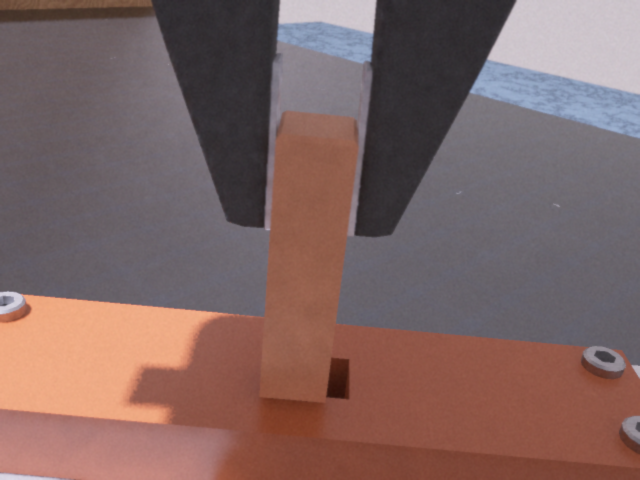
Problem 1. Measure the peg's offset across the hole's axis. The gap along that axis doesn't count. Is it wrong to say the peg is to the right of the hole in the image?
Yes
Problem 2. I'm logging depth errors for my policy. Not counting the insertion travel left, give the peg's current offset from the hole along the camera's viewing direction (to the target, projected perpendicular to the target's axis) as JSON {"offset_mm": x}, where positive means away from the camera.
{"offset_mm": -2.2}
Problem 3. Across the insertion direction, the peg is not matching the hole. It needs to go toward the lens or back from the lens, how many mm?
Back from the lens, 2.2 mm.
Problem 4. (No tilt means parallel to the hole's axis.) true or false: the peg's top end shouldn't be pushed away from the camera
false
